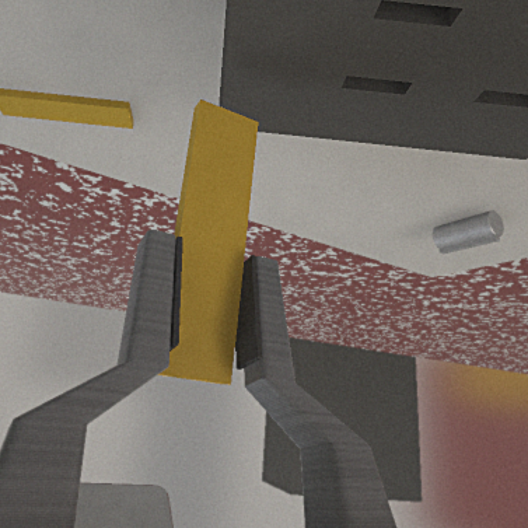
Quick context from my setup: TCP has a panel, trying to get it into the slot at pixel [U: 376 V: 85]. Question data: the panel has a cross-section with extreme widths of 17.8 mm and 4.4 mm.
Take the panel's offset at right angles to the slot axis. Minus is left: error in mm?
-41.2 mm
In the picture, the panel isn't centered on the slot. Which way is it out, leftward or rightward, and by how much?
Leftward, 41.2 mm
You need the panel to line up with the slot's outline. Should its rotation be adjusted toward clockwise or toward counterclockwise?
It should be adjusted toward counterclockwise.
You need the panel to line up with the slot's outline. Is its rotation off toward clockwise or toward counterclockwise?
It's off toward clockwise.
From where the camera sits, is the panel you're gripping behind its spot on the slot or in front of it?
In front
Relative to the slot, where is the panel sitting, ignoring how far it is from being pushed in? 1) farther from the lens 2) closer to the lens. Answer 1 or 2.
2
